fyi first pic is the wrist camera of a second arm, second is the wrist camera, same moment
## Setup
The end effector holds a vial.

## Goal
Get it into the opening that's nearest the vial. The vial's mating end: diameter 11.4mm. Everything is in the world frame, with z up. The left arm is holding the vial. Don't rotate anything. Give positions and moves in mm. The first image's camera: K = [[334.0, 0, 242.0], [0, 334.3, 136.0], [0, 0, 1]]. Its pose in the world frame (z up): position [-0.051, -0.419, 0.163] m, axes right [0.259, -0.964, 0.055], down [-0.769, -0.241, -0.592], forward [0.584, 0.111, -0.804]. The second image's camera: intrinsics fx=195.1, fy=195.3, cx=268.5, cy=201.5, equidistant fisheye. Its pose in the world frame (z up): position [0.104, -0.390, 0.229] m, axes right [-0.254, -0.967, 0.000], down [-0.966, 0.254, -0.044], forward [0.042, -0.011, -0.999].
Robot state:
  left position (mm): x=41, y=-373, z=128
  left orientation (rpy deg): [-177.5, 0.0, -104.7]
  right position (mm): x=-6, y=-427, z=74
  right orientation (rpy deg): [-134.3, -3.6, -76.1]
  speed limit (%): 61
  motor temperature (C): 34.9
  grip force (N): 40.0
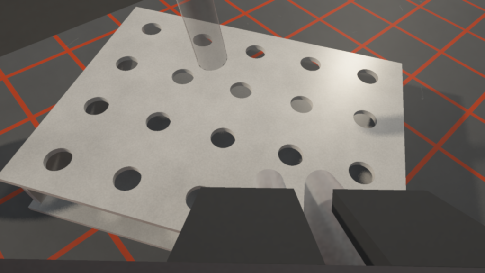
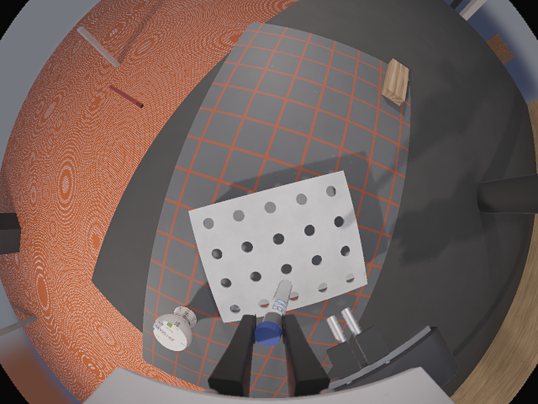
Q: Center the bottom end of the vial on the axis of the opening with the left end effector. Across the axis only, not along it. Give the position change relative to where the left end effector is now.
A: x=-1, y=-5, z=0
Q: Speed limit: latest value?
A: 61%
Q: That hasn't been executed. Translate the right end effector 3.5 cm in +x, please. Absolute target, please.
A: x=29, y=-427, z=74
